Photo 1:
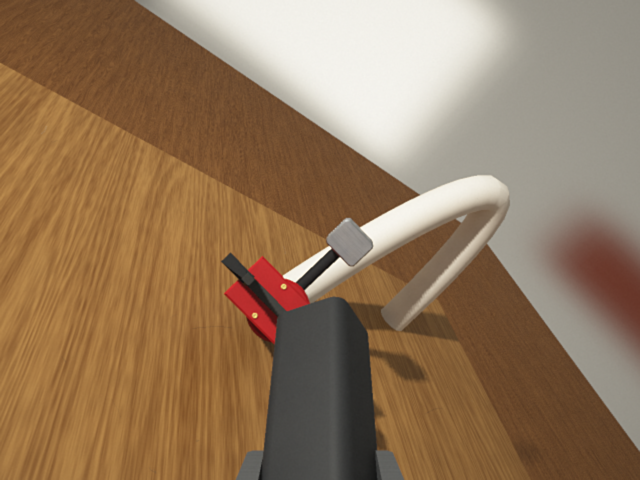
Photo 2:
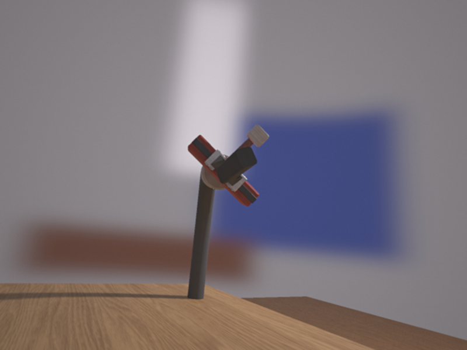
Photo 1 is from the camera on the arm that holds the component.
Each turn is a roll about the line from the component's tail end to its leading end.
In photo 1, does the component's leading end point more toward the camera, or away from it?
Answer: Away

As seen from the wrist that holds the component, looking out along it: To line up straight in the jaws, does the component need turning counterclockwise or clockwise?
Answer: Clockwise

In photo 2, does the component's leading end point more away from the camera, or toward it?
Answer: Toward
